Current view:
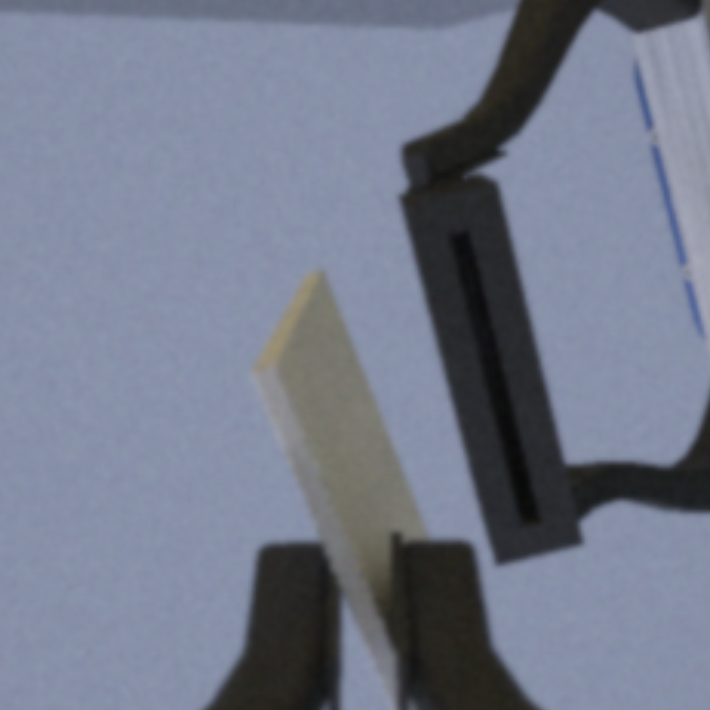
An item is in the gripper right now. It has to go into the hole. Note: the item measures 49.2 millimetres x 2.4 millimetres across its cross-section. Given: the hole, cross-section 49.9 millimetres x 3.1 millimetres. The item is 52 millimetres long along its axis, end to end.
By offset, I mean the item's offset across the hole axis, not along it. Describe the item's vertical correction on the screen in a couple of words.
Move it up

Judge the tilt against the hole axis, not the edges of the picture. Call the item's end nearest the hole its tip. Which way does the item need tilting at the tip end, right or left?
Left

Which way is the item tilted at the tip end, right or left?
Right

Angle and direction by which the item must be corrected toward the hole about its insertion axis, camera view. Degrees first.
6° clockwise

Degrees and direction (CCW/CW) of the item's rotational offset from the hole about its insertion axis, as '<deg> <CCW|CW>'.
6 CCW

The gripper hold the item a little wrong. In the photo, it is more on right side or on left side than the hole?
Left side

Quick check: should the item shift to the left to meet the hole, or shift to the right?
It should shift to the right.

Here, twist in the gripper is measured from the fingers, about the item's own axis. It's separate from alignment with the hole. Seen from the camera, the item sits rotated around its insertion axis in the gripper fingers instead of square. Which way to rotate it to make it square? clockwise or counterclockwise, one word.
clockwise

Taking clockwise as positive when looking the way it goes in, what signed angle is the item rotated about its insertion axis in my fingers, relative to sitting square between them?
-20°

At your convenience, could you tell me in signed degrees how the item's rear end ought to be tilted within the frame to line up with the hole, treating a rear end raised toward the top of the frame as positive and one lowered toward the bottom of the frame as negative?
+2°

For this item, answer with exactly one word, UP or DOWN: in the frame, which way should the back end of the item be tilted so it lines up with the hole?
UP
